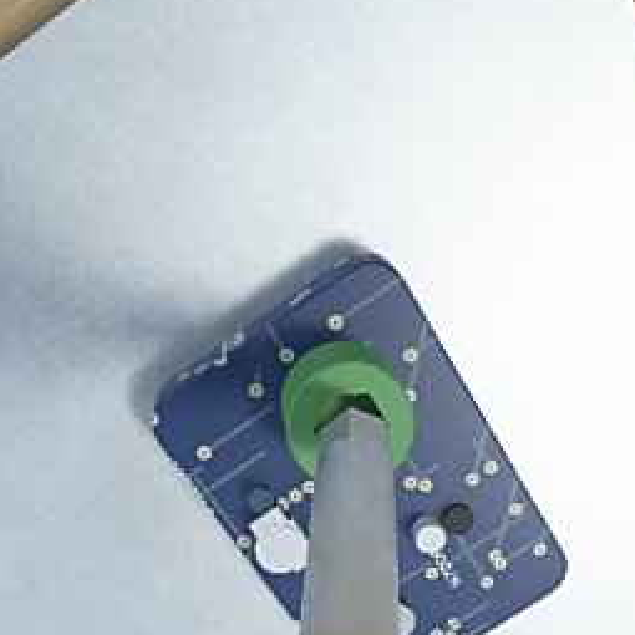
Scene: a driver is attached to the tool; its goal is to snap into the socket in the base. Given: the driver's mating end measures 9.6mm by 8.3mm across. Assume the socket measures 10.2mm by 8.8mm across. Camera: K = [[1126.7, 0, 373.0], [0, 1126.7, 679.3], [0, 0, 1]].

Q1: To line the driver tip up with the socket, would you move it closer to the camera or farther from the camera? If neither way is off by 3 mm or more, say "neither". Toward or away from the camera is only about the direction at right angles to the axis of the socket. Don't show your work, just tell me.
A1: neither

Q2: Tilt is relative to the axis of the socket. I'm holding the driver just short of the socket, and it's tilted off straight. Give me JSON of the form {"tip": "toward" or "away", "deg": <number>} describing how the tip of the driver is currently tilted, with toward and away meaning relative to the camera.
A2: {"tip": "toward", "deg": 4}
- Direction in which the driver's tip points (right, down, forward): [0.00, -0.58, 0.82]

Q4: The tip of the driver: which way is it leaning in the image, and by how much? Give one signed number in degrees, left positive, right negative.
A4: -9°

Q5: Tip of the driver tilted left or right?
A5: Right
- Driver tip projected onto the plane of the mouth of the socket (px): (350, 426)
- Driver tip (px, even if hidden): (355, 441)
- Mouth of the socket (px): (351, 427)
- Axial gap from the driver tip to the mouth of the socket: 6.5 mm
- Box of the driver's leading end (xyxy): [326, 411, 385, 469]

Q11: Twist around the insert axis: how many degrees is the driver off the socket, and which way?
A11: 23°, clockwise
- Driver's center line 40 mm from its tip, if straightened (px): (401, 561)
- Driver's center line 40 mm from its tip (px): (350, 605)
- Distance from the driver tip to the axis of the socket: 0.2 mm
